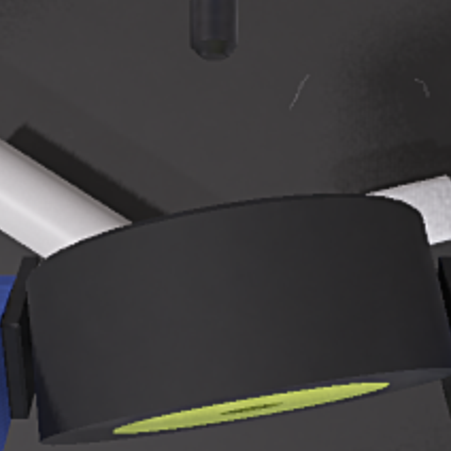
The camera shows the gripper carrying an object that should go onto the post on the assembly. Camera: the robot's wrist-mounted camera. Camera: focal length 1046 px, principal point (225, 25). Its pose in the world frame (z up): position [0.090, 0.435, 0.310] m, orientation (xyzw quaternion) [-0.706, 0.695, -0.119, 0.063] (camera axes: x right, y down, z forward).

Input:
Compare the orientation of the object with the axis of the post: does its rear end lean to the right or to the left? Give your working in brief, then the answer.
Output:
Leading end at (226, 250)
20 mm back along its center line: (250, 402)
If it were straight, that would be at (226, 405)
The difference has a component of 24.3 px to the right
At about 7.64 px/mm, that's 24.3 / 7.64 = 3.2 mm
Its rear end leans asin(3.2 / 20) = 9° that way, so its leading end points to the left
Answer: right
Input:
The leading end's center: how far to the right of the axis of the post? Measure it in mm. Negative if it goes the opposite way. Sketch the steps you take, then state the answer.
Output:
Leading end at (226, 250), post at (214, 57)
Gap along the axis ≈ 28.3 mm
Pushed straight on, it lands at (226, 53)
Its miss has a component of 12.2 px to the right
Scale that way ≈ 6.8 px/mm
Offset = 12.2 / 6.8 = 1.8 mm
Answer: 1.8
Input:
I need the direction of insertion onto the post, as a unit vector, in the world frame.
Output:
[1.00, 0.00, -0.06]
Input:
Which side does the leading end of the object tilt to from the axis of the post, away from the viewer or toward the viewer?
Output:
away
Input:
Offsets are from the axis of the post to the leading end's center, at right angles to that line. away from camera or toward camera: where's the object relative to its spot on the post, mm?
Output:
toward camera, 2.1 mm
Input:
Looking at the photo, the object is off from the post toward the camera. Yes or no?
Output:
Yes
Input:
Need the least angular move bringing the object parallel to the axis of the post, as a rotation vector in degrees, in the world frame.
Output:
[-1, -6, -9]
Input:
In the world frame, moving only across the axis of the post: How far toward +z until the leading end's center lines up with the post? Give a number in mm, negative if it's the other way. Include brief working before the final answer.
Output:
Move to the right ≈ -1.8 mm, along [0.00, -1.00, 0.07]
Move away from the viewer ≈ 2.1 mm, along [-0.06, -0.08, -1.00]
z: -1.8 × 0.07 + 2.1 × -1.0 = -2.2 mm
Answer: -2.2
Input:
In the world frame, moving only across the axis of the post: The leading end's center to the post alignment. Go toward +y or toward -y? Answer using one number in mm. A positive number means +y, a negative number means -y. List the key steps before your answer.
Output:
Move to the right ≈ -1.8 mm, along [0.00, -1.00, 0.07]
Move away from the viewer ≈ 2.1 mm, along [-0.06, -0.08, -1.00]
y: -1.8 × -1.0 + 2.1 × -0.08 = 1.6 mm
Answer: 1.6
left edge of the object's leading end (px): (29, 281)
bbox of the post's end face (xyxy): [201, 53, 226, 60]
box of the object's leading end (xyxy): [26, 191, 421, 295]
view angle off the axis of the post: 74°
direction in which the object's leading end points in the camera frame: [-0.16, -0.90, 0.40]
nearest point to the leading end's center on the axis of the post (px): (213, 252)
